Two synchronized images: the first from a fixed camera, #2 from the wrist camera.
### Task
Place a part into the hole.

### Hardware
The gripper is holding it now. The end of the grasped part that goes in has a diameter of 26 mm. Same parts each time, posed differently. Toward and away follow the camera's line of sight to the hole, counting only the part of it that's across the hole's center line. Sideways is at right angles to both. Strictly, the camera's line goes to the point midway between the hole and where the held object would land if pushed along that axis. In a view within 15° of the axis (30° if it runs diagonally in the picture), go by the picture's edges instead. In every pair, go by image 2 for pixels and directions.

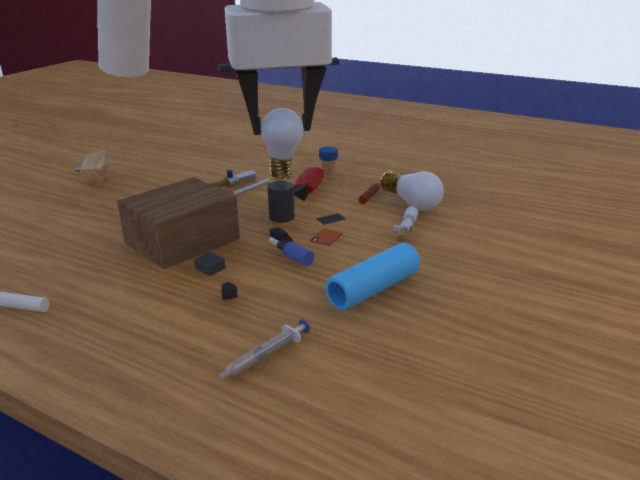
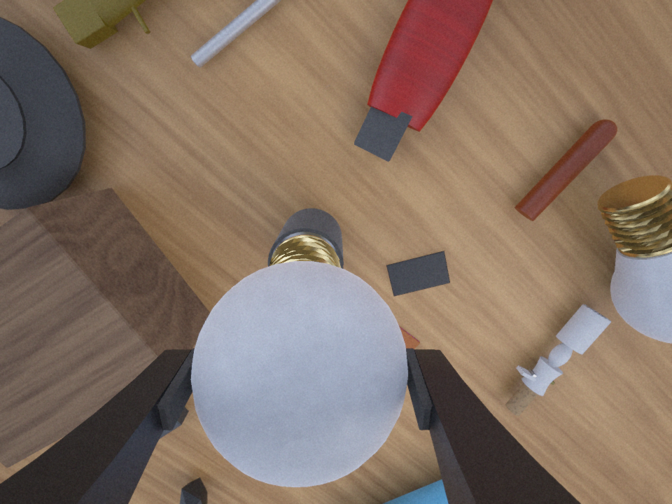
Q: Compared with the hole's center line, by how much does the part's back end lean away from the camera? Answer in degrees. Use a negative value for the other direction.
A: +2
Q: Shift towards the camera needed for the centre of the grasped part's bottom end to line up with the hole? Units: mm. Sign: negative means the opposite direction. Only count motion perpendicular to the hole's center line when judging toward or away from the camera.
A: -3.3
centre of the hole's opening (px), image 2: (305, 265)

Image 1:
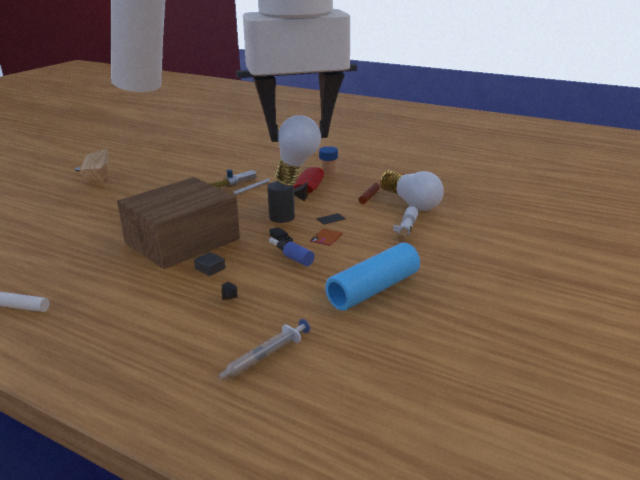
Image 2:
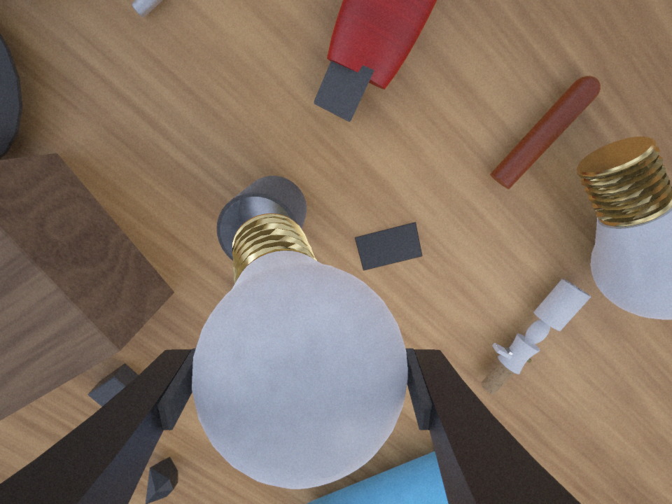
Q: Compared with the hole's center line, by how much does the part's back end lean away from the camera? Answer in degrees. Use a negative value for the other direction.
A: +1
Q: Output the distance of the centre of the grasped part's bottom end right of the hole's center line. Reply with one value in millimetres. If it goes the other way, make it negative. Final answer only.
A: +5.6
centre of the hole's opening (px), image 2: (257, 233)

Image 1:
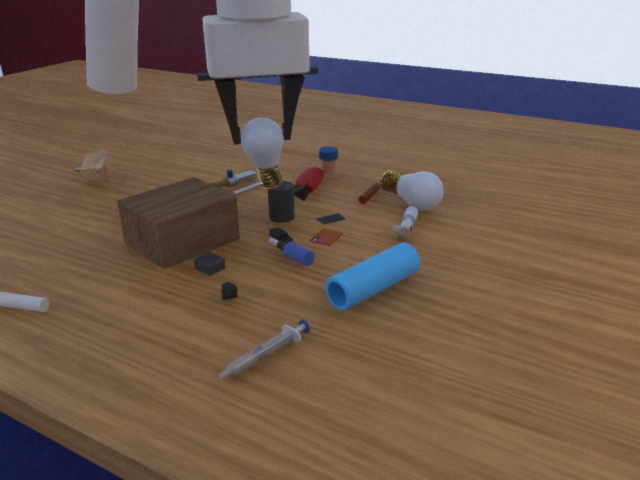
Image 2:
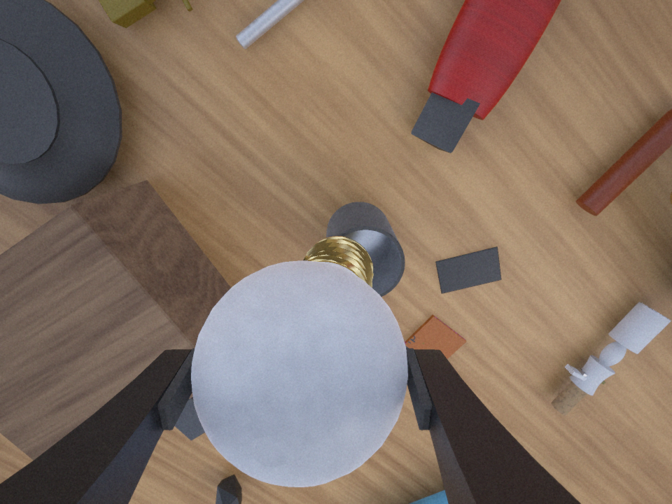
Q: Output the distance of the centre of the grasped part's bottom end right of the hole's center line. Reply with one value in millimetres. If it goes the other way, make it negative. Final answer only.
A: -9.4
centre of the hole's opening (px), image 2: (364, 265)

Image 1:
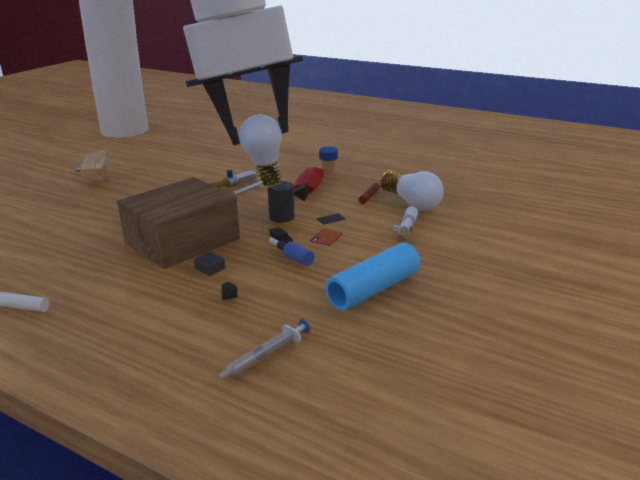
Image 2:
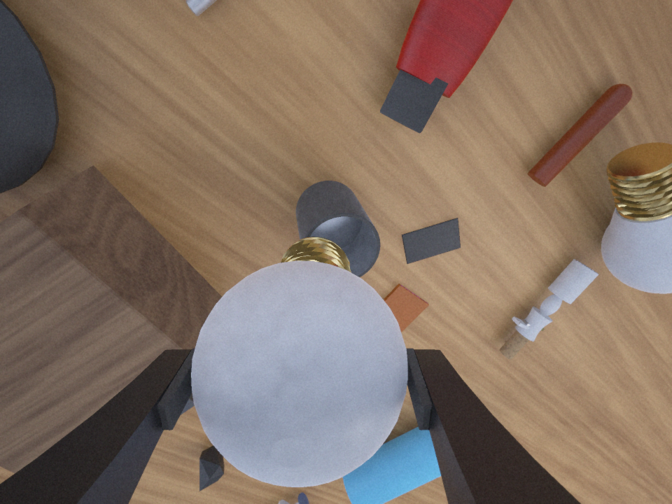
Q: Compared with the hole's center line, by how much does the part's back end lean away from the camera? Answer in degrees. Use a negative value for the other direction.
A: -10
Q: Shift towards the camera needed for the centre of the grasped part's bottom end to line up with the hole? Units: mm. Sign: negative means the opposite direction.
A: +1.5
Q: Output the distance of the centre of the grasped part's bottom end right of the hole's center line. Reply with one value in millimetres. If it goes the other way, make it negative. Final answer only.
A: -11.4
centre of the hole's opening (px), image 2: (342, 250)

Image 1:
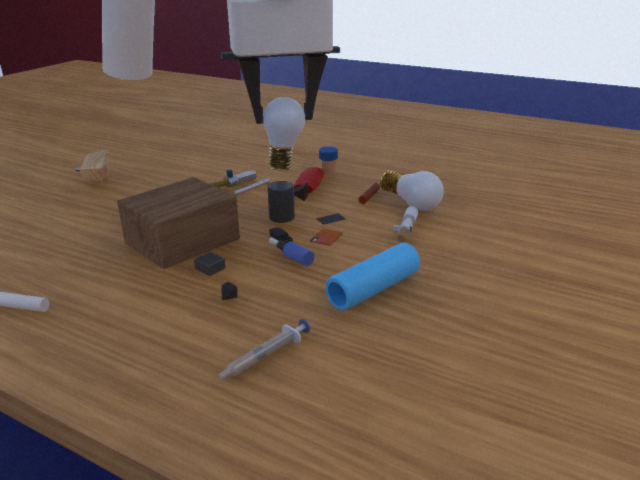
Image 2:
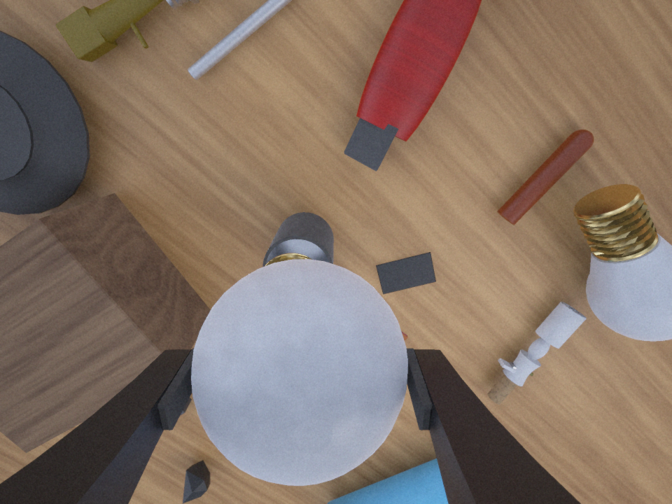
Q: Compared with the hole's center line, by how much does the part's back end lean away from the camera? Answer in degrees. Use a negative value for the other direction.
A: -9
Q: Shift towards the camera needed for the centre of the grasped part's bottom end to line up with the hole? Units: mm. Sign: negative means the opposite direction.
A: -2.3
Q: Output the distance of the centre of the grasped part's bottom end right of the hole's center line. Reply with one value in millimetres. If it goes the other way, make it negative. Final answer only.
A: -0.9
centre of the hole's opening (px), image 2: (297, 269)
